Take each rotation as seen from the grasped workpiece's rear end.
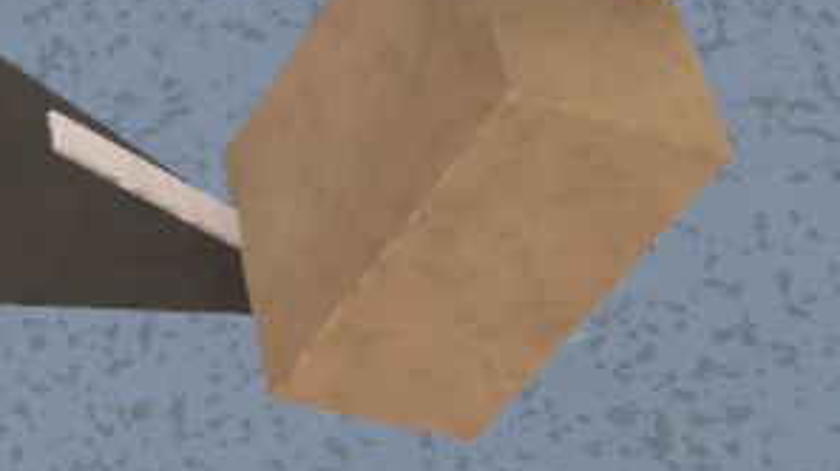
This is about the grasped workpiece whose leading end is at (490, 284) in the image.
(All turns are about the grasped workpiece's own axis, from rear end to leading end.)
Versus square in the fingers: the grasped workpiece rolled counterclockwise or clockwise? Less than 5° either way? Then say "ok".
Clockwise
